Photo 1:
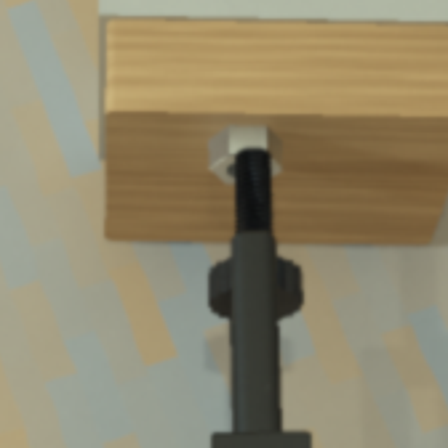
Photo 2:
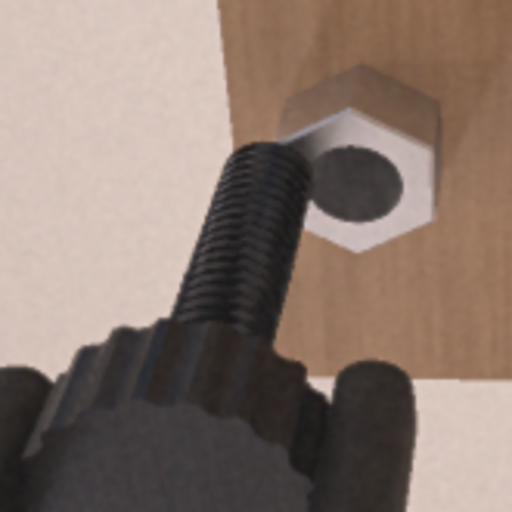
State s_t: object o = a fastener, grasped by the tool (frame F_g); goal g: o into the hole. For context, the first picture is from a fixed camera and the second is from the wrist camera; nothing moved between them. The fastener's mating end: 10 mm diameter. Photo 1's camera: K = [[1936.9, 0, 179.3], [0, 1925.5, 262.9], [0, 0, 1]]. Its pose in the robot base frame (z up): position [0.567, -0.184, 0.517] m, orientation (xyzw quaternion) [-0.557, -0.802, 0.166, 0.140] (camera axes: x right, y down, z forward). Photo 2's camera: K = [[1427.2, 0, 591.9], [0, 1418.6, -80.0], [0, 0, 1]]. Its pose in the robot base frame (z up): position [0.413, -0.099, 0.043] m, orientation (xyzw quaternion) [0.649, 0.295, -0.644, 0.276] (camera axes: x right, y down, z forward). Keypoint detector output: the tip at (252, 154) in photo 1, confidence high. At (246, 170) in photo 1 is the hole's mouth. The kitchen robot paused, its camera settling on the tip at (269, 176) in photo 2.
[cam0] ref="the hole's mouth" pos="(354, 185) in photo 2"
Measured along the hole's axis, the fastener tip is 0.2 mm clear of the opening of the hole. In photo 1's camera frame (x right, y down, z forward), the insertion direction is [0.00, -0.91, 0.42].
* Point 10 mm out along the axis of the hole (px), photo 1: (246, 203)
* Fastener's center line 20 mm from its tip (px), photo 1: (254, 223)
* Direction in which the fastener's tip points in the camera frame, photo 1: [0.00, -0.91, 0.42]
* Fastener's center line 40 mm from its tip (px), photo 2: (176, 479)
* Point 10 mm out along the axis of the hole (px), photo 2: (340, 246)
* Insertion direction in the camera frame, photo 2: [0.00, -0.46, 0.89]
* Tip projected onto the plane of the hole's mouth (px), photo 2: (269, 175)
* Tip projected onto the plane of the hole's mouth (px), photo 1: (252, 154)

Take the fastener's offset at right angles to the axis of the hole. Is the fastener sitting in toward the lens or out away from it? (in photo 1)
in

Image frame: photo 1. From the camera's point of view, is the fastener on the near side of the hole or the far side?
The near side.

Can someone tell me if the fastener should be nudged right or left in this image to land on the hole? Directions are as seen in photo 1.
It should be nudged left.

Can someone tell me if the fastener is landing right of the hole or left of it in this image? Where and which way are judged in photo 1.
It's landing right of it.
